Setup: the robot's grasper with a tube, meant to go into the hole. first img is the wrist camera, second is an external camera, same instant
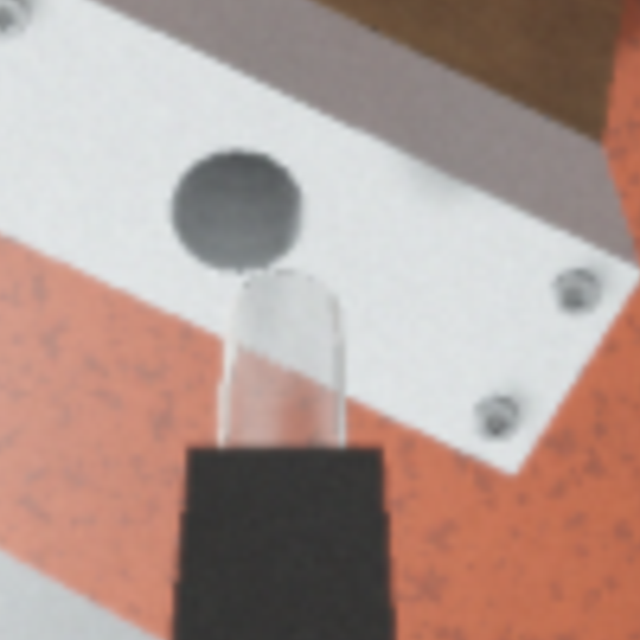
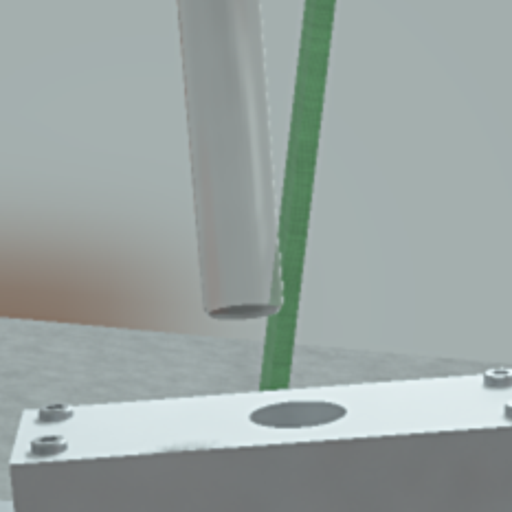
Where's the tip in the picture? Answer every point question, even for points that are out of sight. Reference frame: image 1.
(285, 317)

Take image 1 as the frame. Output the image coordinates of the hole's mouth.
(237, 211)

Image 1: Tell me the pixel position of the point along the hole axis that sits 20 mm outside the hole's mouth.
(233, 290)

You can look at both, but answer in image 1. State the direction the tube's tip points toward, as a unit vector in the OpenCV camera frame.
[0.01, -0.37, 0.93]

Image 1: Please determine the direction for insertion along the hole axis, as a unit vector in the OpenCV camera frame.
[0.01, -0.35, 0.94]

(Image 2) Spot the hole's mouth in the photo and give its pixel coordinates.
(297, 414)

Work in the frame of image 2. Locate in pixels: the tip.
(243, 311)

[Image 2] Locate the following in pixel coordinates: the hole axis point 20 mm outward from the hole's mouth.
(288, 285)

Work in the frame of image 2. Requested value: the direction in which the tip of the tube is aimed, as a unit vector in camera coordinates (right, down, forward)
[0.09, 0.98, 0.20]

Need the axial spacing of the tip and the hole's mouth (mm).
16.0 mm

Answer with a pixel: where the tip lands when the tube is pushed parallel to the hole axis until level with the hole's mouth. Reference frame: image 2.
(251, 414)

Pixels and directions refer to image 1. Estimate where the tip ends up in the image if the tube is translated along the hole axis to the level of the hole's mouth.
(285, 253)

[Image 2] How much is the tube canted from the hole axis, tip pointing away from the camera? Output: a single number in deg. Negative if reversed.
-1

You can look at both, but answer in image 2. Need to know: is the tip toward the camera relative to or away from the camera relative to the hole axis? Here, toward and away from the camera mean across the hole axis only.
Away

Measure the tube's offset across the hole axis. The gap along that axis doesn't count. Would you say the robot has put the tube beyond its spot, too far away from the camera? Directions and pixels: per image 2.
Yes

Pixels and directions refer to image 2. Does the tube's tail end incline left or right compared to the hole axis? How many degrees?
0°

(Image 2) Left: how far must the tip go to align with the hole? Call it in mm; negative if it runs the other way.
-7.0
